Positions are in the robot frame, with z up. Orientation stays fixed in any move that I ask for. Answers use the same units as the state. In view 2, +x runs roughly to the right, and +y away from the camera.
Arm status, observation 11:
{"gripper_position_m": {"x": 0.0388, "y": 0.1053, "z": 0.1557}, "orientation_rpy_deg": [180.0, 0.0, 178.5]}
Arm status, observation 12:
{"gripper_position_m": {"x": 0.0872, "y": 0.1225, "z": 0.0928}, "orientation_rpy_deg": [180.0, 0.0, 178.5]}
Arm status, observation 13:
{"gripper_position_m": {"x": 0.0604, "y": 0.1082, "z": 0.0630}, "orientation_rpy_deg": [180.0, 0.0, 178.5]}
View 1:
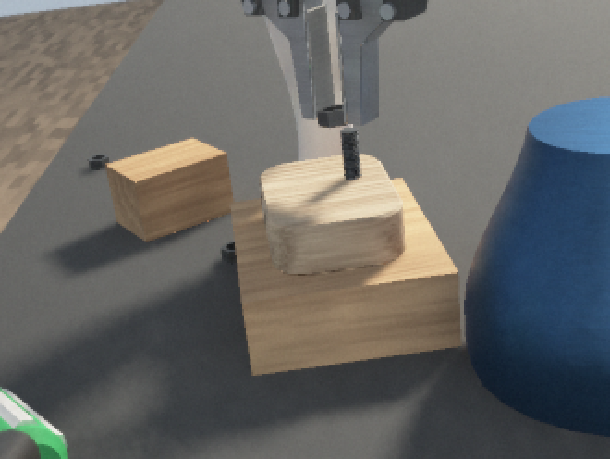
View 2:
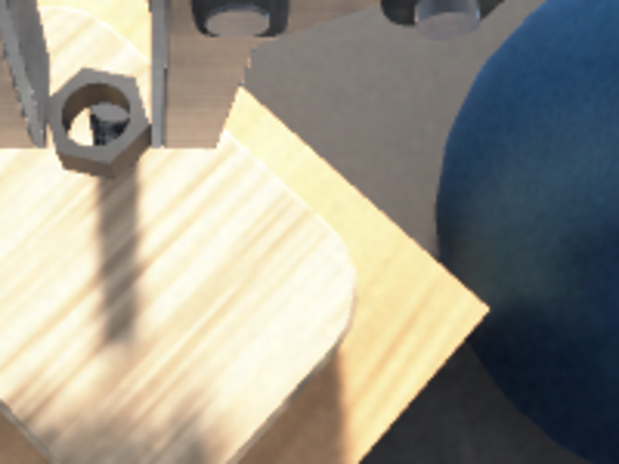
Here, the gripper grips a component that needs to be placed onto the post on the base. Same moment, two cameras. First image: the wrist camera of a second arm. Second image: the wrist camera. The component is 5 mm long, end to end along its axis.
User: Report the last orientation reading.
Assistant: [180.0, 0.0, 178.5]
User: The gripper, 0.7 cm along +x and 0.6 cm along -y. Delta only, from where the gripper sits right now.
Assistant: {"x": 0.0070, "y": -0.0060, "z": 0.0000}
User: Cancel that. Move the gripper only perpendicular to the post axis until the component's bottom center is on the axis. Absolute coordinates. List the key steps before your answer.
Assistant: Now at {"x": 0.0604, "y": 0.1082, "z": 0.0630}
Move by {"x": 0.0010, "y": 0.0054, "z": 0.0000}
x: 0.0604 + 0.0010 = 0.0614
y: 0.1082 + 0.0054 = 0.1136
z: 0.0630 + 0.0000 = 0.0630
So: {"x": 0.0614, "y": 0.1136, "z": 0.0630}
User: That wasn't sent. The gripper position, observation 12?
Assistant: {"x": 0.0872, "y": 0.1225, "z": 0.0928}
